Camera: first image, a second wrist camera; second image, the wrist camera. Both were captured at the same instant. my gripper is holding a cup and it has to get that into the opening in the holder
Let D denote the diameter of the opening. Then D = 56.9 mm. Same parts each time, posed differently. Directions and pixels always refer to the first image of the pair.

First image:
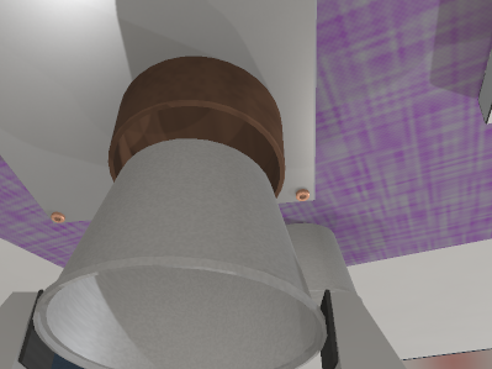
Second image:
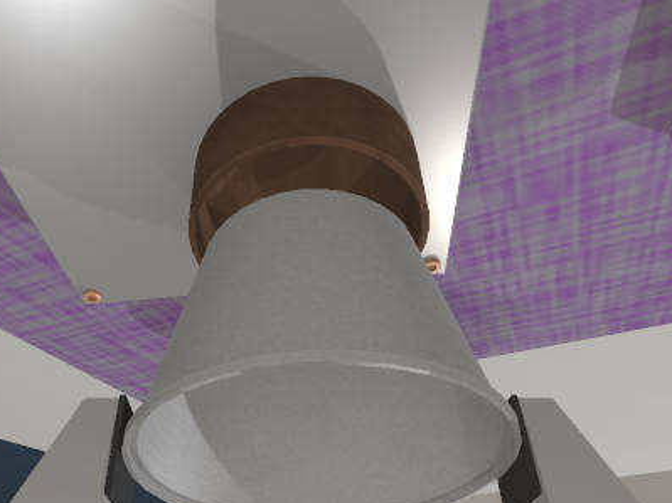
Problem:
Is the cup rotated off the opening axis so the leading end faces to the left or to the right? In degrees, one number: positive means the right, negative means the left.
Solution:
0.0
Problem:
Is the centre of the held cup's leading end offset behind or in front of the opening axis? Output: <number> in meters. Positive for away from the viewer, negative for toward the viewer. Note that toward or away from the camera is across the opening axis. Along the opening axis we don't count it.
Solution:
0.0000

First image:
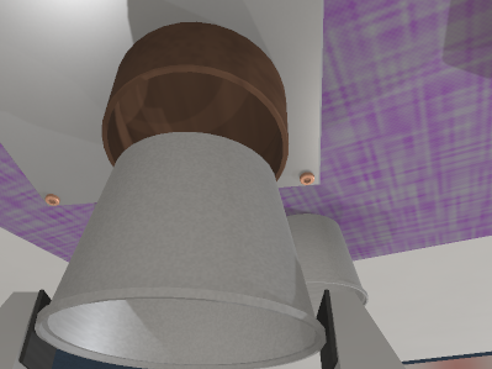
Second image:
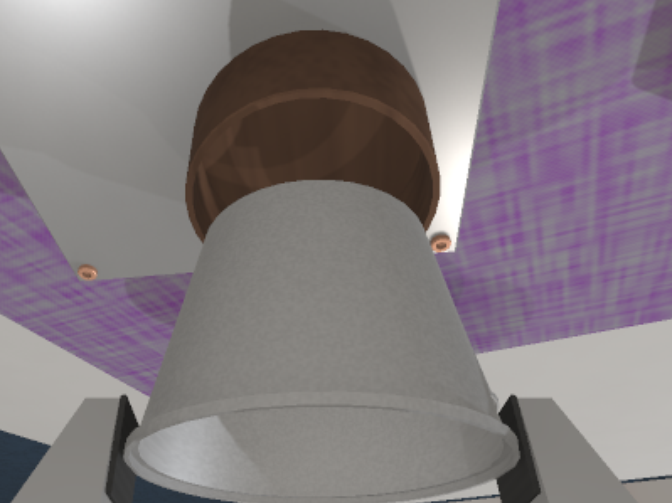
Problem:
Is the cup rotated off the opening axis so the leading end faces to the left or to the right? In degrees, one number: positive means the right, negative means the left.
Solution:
-1.8
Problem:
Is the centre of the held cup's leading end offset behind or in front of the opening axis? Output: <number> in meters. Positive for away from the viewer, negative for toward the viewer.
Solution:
0.0036

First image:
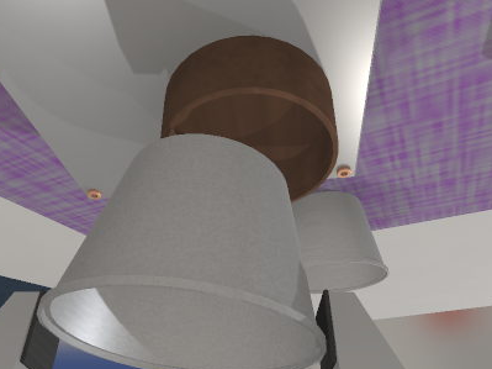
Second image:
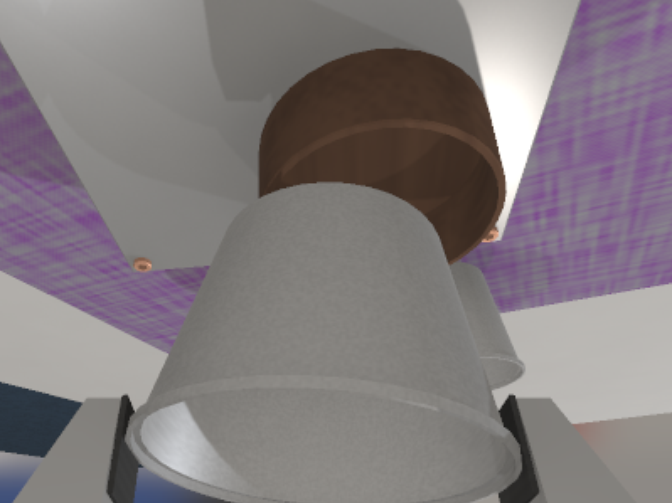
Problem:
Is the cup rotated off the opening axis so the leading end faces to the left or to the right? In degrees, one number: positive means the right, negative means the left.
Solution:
5.7
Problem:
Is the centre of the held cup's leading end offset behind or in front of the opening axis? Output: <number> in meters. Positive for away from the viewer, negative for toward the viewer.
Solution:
-0.0011

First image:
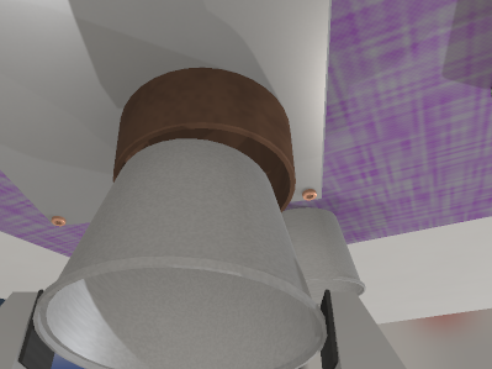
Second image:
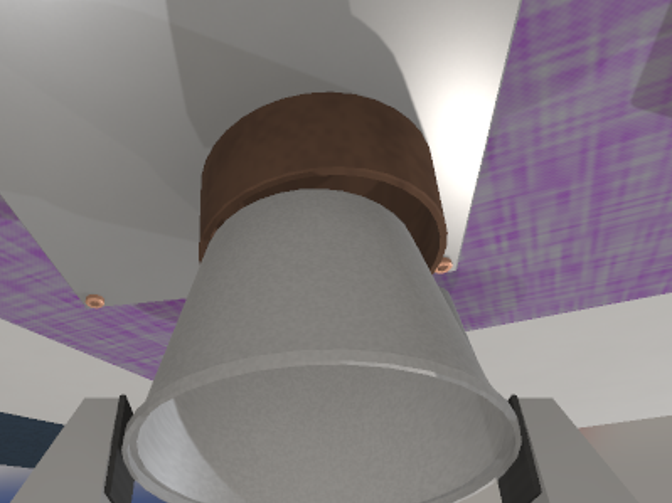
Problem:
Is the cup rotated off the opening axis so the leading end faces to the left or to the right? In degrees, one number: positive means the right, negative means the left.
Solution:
2.4
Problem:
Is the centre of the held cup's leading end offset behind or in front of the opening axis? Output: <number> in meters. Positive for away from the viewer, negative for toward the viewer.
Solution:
0.0004

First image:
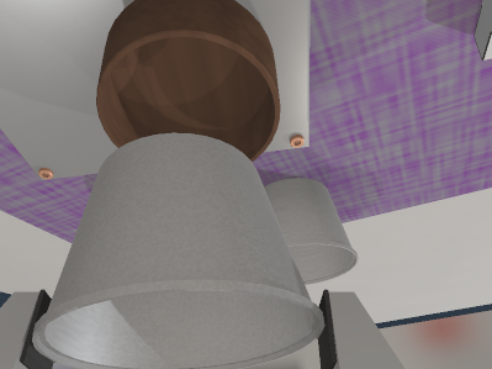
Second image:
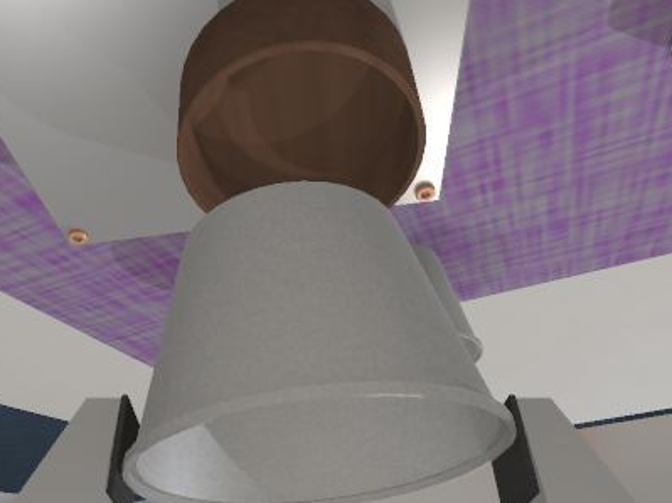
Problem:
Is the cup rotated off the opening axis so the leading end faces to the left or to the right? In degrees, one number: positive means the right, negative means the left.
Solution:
-3.3
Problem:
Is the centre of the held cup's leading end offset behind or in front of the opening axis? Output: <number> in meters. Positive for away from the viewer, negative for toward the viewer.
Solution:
0.0079
